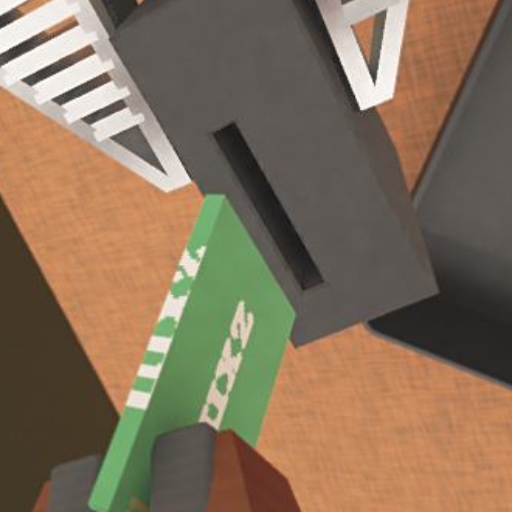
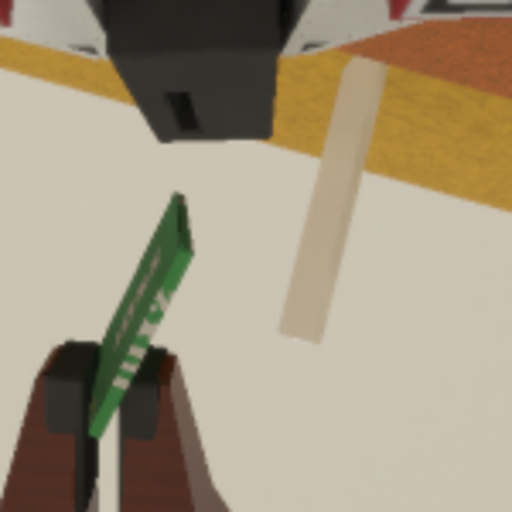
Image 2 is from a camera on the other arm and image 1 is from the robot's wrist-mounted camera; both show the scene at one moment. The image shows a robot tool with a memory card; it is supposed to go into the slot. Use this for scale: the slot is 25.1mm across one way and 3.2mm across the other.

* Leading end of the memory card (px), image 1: (255, 258)
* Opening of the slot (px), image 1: (270, 212)
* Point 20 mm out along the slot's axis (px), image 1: (264, 289)
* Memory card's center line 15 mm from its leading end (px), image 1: (213, 382)
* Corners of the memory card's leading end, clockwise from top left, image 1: (206, 193), (225, 193), (296, 312), (280, 310)
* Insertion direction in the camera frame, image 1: [0.16, -0.49, 0.86]
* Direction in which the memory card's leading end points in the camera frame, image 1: [0.34, -0.85, 0.39]
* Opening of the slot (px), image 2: (184, 114)
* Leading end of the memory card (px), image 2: (183, 219)
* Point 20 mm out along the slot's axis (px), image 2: (185, 243)
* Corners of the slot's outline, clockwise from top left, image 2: (164, 93), (187, 92), (200, 132), (181, 133)
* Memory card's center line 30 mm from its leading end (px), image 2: (103, 381)
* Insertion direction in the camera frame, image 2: [-0.01, -0.98, 0.18]
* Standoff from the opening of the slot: 16.6 mm
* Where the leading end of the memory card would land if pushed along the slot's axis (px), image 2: (182, 111)
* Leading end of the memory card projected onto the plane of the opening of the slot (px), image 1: (261, 197)

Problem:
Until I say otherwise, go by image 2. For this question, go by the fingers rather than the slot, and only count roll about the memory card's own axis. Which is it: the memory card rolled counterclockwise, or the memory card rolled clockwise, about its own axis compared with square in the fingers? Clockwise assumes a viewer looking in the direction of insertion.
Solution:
Clockwise

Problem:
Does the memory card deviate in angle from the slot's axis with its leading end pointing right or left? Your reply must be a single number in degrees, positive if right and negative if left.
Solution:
26

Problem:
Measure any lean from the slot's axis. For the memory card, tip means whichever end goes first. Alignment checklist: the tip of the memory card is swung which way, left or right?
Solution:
right

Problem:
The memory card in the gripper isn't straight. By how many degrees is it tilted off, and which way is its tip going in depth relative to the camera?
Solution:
26°, tip toward the camera

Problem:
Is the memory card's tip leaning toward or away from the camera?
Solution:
It's leaning toward the camera.

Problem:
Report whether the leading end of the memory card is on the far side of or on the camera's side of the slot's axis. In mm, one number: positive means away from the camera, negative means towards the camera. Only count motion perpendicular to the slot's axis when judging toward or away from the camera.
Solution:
-2.2

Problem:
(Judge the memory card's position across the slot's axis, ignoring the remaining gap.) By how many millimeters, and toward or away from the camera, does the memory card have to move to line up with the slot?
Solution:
2.2 mm away from the camera.

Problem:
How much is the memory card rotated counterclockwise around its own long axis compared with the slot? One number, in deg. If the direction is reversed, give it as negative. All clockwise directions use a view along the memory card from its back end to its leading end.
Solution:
-14

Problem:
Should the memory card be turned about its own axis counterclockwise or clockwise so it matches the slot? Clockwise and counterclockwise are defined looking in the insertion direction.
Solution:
Counterclockwise
